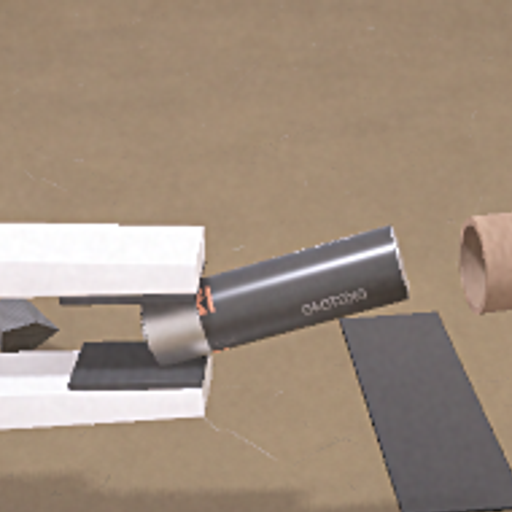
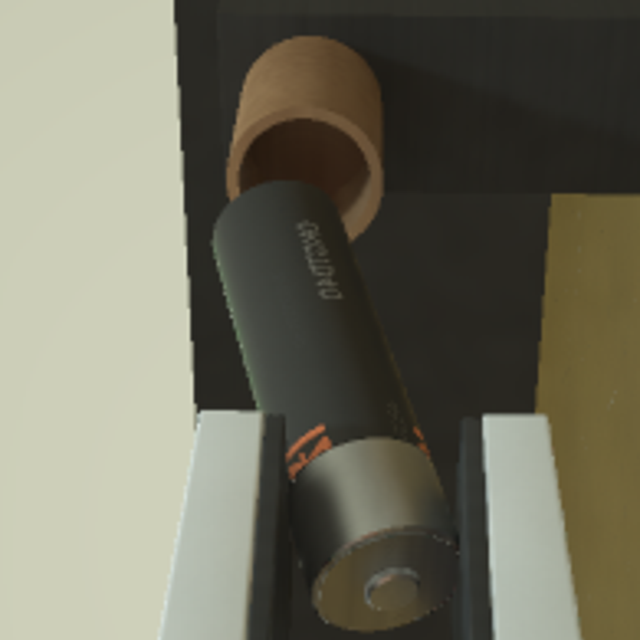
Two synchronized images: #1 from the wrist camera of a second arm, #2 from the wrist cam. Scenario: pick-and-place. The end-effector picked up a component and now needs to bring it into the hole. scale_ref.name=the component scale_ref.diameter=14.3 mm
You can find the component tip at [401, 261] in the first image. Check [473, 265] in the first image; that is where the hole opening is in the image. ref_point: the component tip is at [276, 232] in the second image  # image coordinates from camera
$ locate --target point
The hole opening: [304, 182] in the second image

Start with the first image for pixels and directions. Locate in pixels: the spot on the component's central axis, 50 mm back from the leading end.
[150, 331]
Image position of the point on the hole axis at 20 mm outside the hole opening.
[371, 277]
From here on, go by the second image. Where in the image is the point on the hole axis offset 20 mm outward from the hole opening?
[298, 258]
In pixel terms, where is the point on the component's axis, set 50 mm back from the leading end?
[390, 583]
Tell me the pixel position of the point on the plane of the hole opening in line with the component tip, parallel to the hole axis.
[282, 180]
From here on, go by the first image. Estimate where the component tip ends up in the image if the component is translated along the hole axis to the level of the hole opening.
[473, 253]
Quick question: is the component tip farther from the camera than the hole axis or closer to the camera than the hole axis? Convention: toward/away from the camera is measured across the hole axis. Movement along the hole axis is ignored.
Closer
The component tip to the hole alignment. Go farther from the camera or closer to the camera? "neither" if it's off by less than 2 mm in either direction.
neither
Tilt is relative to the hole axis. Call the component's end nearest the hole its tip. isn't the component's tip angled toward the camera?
yes
